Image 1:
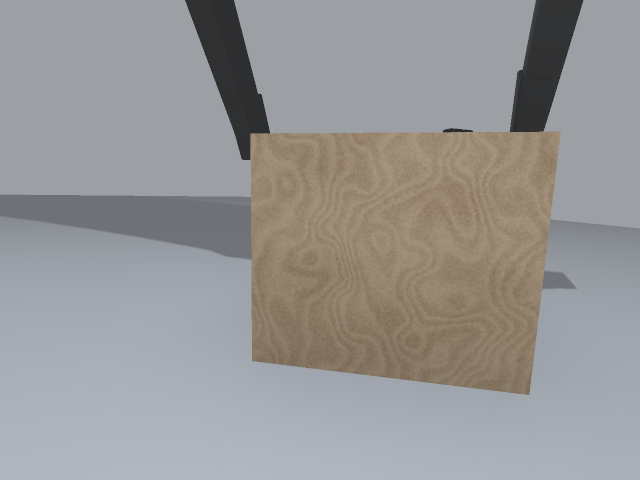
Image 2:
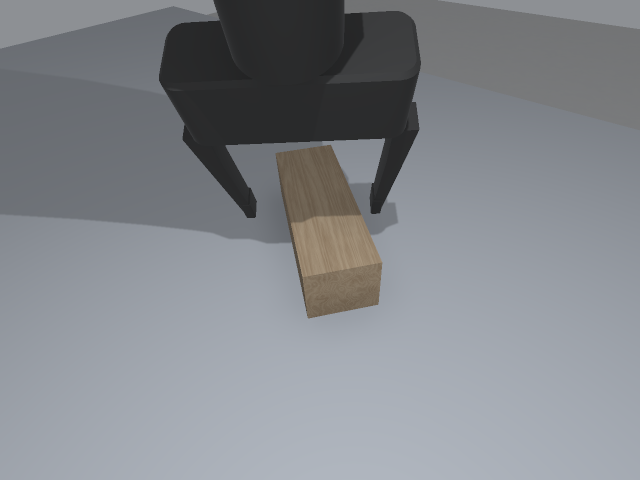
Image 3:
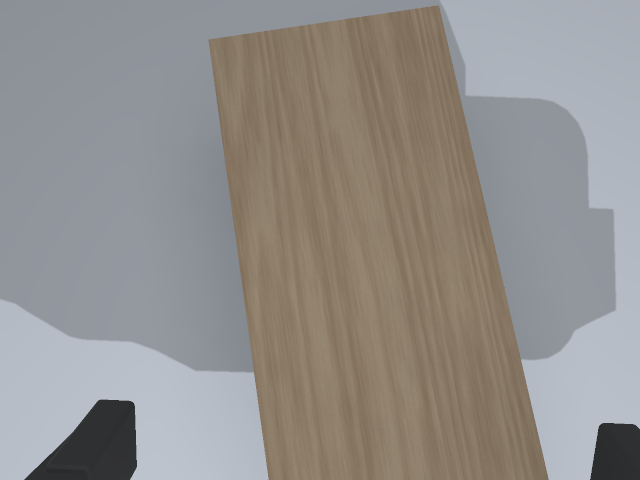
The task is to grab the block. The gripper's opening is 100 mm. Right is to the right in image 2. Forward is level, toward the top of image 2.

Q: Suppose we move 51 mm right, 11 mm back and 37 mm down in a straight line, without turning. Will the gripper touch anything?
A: Yes
